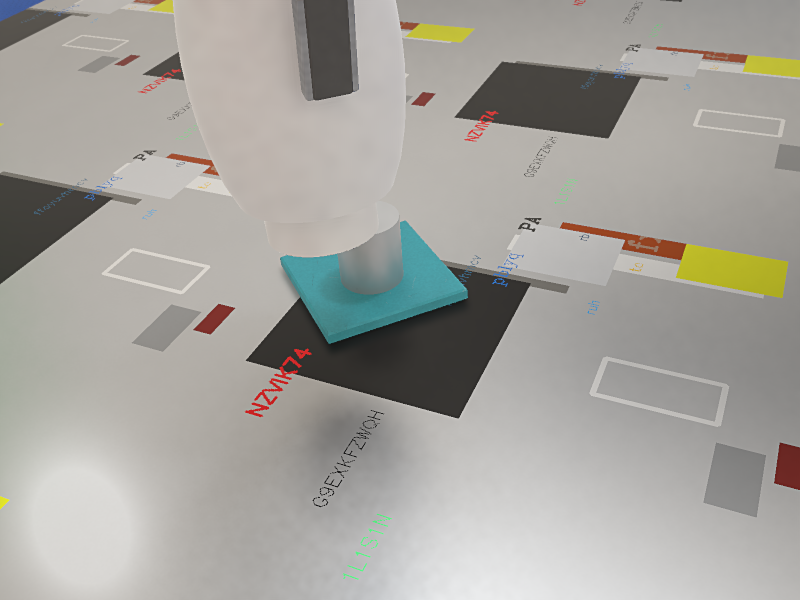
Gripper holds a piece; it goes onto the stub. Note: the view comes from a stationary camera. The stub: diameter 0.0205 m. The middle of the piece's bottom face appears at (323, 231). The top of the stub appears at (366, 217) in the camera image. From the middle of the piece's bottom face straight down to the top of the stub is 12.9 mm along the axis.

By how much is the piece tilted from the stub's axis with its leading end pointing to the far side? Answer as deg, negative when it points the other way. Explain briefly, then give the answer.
Leading end at (323, 231)
50 mm back along its center line: (292, 48)
If it were straight, that would be at (299, 56)
The difference has a component of 10.0 px to the far side
At about 1.53 px/mm, that's 10.0 / 1.53 = 6.5 mm
Its back end leans asin(6.5 / 50) = 7° that way, so its leading end points to the near side
=> -7
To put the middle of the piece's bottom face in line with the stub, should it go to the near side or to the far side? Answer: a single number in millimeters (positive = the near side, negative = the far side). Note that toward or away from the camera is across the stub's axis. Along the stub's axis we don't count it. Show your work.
Leading end at (323, 231), stub at (366, 217)
Gap along the axis ≈ 12.9 mm
Pushed straight on, it lands at (329, 269)
Its miss has a component of 48.0 px to the near side
Scale that way ≈ 1.86 px/mm
Offset = 48.0 / 1.86 = 25.8 mm
=> -25.8
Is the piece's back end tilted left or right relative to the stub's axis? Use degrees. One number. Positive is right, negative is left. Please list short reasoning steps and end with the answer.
Leading end at (323, 231)
50 mm back along its center line: (292, 48)
If it were straight, that would be at (299, 56)
The difference has a component of 7.1 px left
At about 4.14 px/mm, that's 7.1 / 4.14 = 1.7 mm
Its back end leans asin(1.7 / 50) = 2° that way, so its leading end points right
=> -2
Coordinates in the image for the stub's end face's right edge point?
(398, 213)
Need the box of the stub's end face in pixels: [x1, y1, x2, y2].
[333, 200, 399, 235]
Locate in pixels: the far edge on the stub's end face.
(363, 200)
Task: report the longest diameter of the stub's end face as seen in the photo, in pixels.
66 px
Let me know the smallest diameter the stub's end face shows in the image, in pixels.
35 px
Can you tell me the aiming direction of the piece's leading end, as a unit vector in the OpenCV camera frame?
[0.11, 0.86, 0.50]
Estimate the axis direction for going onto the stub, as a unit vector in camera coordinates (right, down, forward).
[0.06, 0.79, 0.61]
